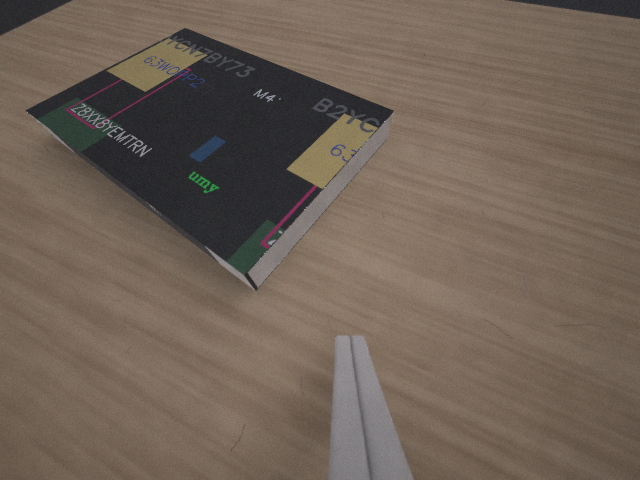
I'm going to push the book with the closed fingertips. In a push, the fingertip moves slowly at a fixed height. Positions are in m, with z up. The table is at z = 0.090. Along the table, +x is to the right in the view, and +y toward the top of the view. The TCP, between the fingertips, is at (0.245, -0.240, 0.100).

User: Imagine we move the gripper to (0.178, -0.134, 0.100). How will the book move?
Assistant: It slides along with almost no turn.

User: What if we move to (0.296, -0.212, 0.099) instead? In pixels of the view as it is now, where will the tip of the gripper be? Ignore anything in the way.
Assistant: (449, 288)
